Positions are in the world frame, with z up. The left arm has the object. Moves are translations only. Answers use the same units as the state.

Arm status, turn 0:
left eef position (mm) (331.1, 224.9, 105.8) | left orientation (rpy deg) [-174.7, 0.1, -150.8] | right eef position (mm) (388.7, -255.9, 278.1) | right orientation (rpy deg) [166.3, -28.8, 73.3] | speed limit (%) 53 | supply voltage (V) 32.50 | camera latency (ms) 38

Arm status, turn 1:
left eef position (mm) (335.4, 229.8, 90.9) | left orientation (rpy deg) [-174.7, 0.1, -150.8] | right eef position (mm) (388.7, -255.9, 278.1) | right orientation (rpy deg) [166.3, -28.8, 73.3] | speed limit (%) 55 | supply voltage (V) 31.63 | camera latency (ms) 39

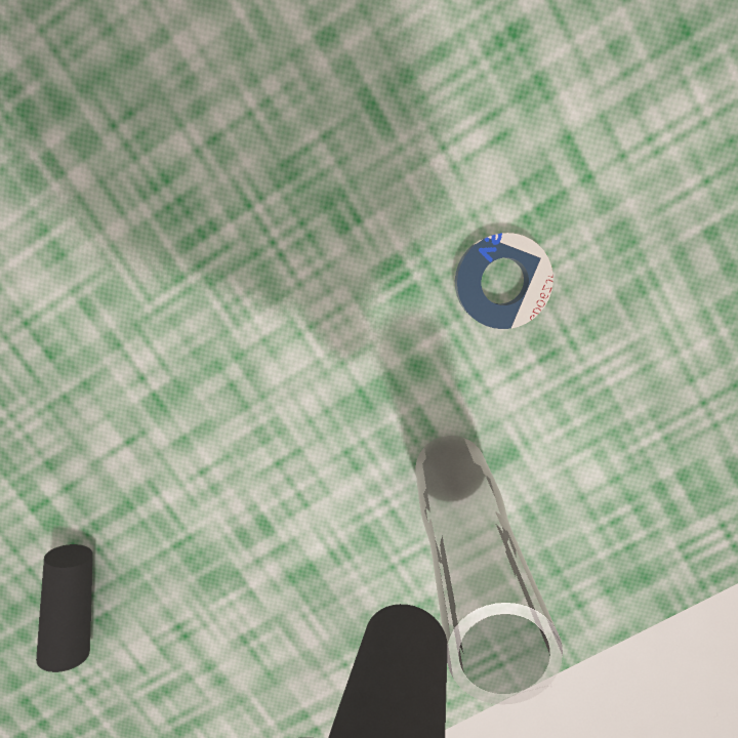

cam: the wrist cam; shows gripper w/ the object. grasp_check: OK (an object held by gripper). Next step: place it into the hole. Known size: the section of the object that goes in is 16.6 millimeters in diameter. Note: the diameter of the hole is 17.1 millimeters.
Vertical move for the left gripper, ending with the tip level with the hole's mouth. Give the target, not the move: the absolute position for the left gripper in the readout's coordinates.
(335.4, 229.8, 89.6)

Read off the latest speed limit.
55%

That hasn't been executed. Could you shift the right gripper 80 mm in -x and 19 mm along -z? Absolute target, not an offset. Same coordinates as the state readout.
(308.7, -255.9, 259.1)
